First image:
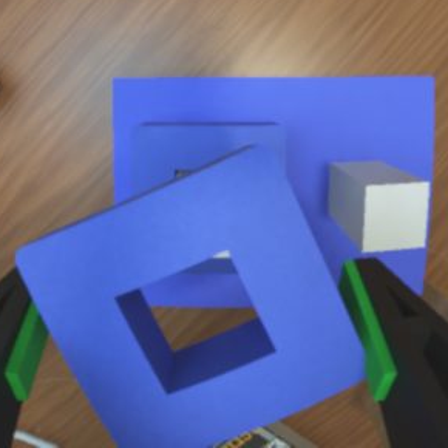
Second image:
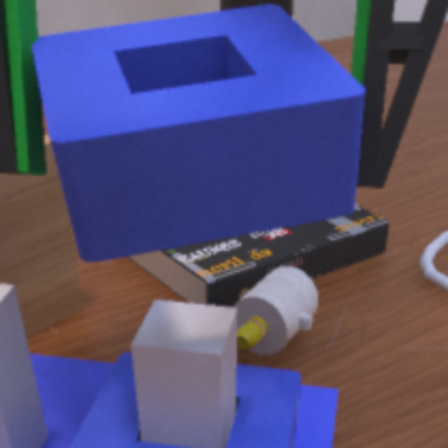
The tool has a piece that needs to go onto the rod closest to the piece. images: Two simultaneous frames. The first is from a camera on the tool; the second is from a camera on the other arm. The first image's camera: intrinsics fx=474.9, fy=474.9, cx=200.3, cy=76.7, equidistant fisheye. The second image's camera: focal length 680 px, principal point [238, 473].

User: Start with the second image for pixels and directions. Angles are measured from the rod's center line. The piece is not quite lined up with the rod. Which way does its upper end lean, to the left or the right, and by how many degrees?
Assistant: To the left, 4°

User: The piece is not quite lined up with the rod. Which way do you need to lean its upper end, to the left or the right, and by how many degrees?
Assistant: To the right, 4°

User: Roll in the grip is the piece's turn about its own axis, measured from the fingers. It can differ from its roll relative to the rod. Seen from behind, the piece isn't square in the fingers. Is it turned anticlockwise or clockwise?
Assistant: anticlockwise

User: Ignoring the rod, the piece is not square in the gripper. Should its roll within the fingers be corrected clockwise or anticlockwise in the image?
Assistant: Clockwise

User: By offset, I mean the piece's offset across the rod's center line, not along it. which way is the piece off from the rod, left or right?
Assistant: right

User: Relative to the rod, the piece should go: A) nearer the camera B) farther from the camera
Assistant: A

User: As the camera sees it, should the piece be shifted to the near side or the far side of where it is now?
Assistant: the near side

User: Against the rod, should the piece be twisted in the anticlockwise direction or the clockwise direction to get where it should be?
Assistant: clockwise

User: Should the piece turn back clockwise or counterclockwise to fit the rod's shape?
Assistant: clockwise

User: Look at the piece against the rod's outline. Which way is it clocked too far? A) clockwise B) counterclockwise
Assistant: B

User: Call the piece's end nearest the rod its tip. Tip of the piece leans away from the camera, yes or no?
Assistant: Yes
